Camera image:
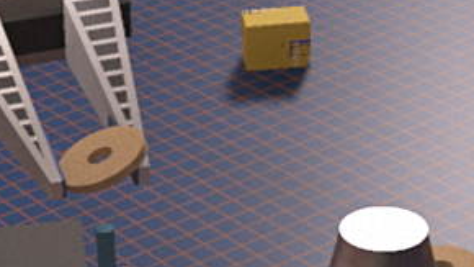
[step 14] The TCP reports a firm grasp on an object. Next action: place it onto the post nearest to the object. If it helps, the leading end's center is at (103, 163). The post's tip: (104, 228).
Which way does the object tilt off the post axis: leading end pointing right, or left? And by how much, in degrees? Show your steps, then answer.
Leading end at (103, 163)
10 mm back along its center line: (93, 142)
If it were straight, that would be at (102, 139)
The difference has a component of 9.3 px left
At about 2.71 px/mm, that's 9.3 / 2.71 = 3.4 mm
Its tail end leans asin(3.4 / 10) = 20° that way, so its leading end points right
Final answer: 20 degrees right
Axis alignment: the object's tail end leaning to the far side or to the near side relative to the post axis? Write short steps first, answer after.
Leading end at (103, 163)
10 mm back along its center line: (93, 142)
If it were straight, that would be at (102, 139)
The difference has a component of 0.8 px to the near side
At about 1.22 px/mm, that's 0.8 / 1.22 = 0.7 mm
Its tail end leans asin(0.7 / 10) = 4° that way, so its leading end points to the far side
Final answer: Near side
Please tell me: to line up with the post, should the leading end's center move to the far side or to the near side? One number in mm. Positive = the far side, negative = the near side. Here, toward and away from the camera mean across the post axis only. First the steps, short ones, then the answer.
Leading end at (103, 163), post at (104, 228)
Gap along the axis ≈ 28.8 mm
Pushed straight on, it lands at (108, 230)
Its miss has a component of 3.0 px to the near side
Scale that way ≈ 1.3 px/mm
Offset = 3.0 / 1.3 = 2.3 mm
Final answer: 2.3
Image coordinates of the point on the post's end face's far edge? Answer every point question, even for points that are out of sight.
(104, 223)
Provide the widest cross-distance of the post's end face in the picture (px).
19
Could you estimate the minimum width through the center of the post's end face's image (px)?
9
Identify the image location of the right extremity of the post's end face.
(113, 227)
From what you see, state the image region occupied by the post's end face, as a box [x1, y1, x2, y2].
[95, 223, 113, 232]
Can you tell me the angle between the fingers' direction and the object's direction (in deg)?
84
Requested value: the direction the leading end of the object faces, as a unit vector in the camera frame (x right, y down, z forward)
[0.43, 0.76, 0.49]
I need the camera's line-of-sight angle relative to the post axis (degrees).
60
